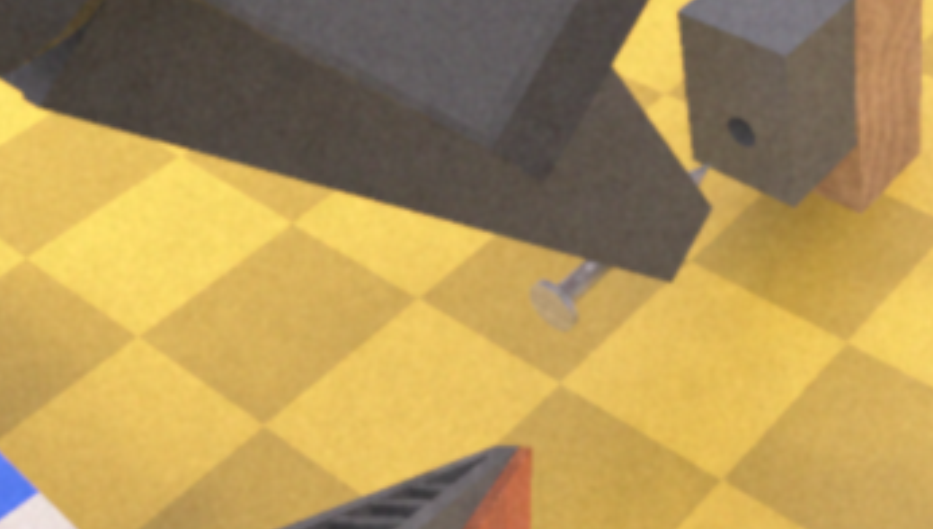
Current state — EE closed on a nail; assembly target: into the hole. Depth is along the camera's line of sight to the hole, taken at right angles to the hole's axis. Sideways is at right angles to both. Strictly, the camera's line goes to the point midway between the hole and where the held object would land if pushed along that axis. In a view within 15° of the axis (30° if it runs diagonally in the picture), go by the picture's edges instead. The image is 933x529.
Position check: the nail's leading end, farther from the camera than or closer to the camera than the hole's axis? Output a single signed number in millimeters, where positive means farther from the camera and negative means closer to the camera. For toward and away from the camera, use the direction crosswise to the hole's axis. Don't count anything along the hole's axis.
-0.3

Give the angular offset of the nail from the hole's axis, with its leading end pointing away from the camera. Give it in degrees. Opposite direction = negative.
0.0

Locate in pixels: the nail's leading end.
(708, 165)

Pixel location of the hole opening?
(741, 131)

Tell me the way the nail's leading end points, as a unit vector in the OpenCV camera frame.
[0.59, -0.52, 0.62]

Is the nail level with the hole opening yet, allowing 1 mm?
No

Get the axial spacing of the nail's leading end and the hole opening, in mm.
7.4 mm

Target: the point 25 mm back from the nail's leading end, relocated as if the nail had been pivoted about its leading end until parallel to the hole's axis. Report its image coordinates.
(577, 284)

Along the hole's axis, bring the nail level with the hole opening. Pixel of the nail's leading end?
(744, 133)

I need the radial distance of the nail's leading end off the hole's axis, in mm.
0.4 mm
